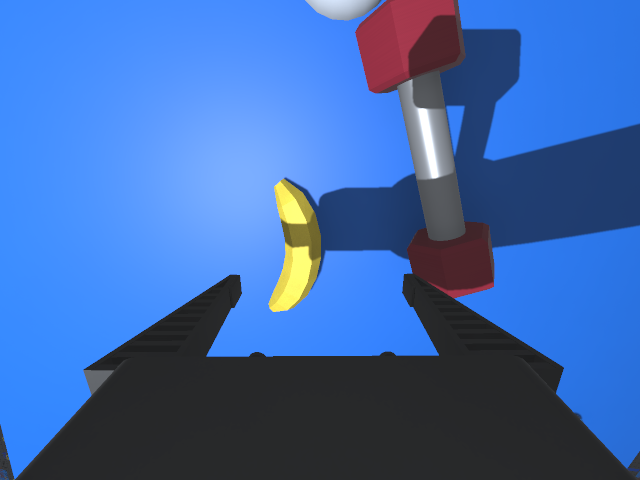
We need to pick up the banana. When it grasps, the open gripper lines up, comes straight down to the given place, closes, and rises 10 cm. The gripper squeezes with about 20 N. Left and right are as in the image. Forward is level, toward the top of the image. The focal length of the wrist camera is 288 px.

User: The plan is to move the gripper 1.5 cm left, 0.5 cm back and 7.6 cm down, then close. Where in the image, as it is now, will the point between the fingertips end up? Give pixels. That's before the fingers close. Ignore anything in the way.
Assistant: (301, 243)

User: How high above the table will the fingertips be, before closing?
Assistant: 0.7 cm

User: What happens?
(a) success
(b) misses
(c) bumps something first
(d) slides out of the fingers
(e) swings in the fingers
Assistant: a

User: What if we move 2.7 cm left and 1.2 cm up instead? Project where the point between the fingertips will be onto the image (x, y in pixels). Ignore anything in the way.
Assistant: (265, 295)

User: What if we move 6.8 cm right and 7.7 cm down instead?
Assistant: (410, 237)

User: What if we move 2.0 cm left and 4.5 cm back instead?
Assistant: (285, 355)

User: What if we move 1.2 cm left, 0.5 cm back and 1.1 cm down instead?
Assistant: (300, 283)
